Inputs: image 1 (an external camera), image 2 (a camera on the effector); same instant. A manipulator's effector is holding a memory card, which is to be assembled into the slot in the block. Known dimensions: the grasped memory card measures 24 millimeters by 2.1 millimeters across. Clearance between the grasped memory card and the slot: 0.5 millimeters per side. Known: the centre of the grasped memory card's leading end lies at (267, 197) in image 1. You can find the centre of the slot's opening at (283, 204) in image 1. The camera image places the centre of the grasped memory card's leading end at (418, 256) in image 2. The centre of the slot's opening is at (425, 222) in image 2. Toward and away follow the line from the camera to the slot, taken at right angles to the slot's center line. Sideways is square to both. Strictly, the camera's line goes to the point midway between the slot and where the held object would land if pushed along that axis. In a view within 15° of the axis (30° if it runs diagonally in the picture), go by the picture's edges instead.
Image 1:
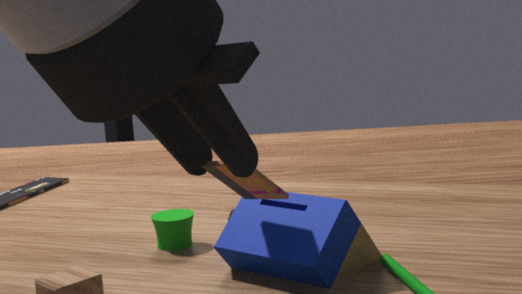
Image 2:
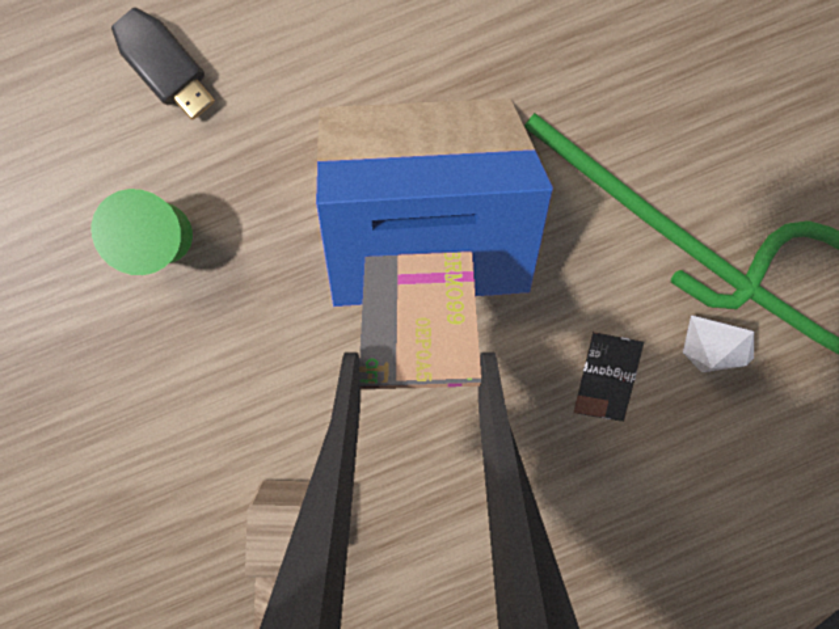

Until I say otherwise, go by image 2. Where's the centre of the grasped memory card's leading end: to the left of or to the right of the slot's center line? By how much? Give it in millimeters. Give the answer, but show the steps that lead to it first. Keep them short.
Leading end at (418, 256), slot at (425, 222)
Gap along the axis ≈ 8.9 mm
Pushed straight in, it lands at (414, 232)
Its miss has a component of 12.2 px to the left
Scale that way ≈ 4.23 px/mm
Offset = 12.2 / 4.23 = 2.9 mm
Answer: left, 2.9 mm
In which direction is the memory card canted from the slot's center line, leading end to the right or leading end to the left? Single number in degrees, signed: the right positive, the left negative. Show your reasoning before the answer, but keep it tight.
Leading end at (418, 256)
30 mm back along its center line: (419, 377)
If it were straight, that would be at (434, 360)
The difference has a component of 18.6 px to the left
At about 5.16 px/mm, that's 18.6 / 5.16 = 3.6 mm
Its back end leans asin(3.6 / 30) = 7° that way, so its leading end points to the right
Answer: +7
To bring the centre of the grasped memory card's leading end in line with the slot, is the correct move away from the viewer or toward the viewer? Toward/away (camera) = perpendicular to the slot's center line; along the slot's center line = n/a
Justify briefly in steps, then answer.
Image 2: leading end at (418, 256), slot at (425, 222)
Image 1: leading end at (267, 197), slot at (283, 204)
Let g be the gap along the axis, d the offset away from image 2's camera, and s the offset to the right in image 2
s ≈ -2.9 mm
In image 2 it looks 7.3 mm out along the axis: 0.62 g + 0.79 d + 0.01 s = 7.3
In image 1 it looks 6.7 mm out along the axis: 0.72 g - 0.48 d - 0.5 s = 6.7
Solving: g = 8.8 mm, d = 2.3 mm
Answer: toward
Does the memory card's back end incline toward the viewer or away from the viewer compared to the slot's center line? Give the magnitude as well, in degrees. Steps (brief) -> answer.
If it were straight, the memory card would be seen about 42° from end-on
It's seen about 52° from end-on
Its back end leans 52 - 42 = 10° away from the viewer, so its leading end points toward the viewer
Answer: away, 10°
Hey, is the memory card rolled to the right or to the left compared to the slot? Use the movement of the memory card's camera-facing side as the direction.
left
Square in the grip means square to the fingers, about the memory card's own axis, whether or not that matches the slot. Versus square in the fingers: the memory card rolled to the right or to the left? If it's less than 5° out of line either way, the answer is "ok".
ok
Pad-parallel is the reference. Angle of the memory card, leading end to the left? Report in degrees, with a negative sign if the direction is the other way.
+1
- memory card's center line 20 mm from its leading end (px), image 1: (239, 176)
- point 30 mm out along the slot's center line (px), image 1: (252, 162)
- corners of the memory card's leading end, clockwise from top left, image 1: (247, 195), (289, 194), (288, 199), (245, 199)
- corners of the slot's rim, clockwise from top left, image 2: (371, 220), (478, 213), (477, 223), (372, 230)
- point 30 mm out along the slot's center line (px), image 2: (442, 315)
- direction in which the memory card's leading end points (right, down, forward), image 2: [-0.01, -0.85, 0.53]
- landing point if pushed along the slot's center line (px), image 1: (275, 209)
